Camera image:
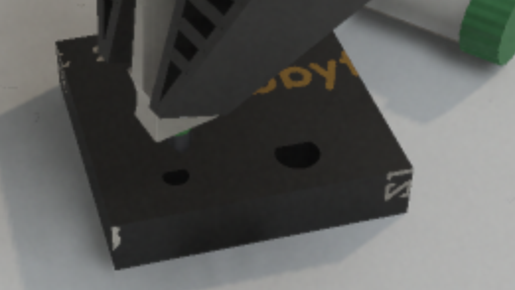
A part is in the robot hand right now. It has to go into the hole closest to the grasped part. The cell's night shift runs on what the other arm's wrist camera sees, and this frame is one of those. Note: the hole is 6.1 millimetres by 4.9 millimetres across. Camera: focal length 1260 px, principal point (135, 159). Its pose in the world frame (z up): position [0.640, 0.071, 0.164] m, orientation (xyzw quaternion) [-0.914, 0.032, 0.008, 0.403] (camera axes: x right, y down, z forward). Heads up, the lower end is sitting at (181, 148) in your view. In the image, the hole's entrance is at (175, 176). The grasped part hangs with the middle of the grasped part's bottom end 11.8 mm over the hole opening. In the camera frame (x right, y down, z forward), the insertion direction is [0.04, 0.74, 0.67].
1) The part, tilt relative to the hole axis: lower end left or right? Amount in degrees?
Right, 5°
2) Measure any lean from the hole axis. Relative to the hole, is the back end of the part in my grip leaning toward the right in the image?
No
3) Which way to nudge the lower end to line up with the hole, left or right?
Left
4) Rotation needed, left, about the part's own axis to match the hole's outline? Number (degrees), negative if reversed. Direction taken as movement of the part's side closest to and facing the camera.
+12
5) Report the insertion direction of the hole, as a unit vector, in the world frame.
[0.00, 0.00, -1.00]
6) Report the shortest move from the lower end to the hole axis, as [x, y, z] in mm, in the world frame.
[-1.2, 4.2, 0.0]
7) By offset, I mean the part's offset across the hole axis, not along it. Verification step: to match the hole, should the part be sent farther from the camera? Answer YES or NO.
YES
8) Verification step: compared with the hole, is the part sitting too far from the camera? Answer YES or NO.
NO
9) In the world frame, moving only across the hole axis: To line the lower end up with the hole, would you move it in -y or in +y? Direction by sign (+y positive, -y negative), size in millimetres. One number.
+4.2
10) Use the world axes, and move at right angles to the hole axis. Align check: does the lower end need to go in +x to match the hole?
No
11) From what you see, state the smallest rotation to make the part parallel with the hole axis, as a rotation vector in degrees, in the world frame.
[-1, 5, 0]
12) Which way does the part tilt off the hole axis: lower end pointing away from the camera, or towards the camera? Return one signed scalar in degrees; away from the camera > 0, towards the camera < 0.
+1
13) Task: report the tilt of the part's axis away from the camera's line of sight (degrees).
47°
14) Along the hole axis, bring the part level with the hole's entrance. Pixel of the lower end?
(182, 188)
